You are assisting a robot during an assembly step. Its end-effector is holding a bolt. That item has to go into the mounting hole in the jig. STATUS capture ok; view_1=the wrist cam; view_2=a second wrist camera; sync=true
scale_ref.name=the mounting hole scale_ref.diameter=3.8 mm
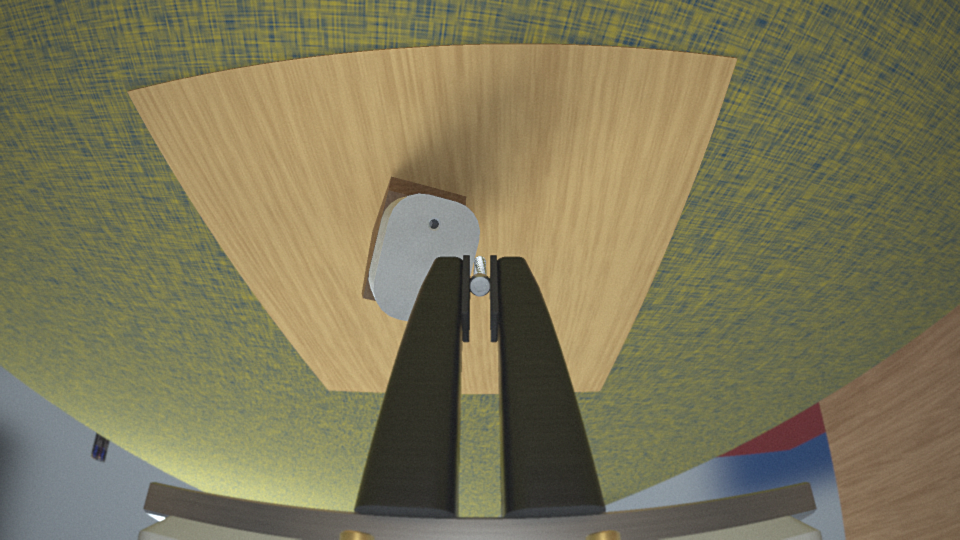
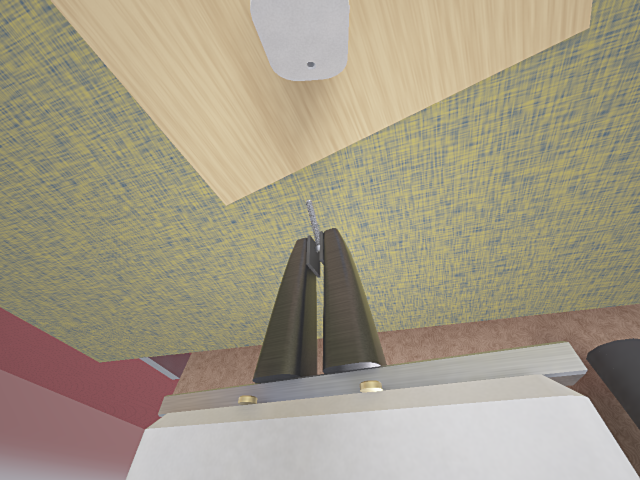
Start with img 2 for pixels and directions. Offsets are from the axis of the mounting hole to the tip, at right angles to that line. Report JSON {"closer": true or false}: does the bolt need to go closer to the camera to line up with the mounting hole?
{"closer": false}

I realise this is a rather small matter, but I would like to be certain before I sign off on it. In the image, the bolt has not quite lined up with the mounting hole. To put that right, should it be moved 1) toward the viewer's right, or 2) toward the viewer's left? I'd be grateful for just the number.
1

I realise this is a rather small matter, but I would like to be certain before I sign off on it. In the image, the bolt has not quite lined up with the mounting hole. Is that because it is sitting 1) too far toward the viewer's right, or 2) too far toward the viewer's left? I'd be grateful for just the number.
2

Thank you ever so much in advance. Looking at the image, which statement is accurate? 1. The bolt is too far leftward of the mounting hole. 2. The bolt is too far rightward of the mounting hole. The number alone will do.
1

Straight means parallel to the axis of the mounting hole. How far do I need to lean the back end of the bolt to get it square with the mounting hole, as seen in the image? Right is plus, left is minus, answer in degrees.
-12°

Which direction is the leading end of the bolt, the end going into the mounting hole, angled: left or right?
left

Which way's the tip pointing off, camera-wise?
Away from the camera.
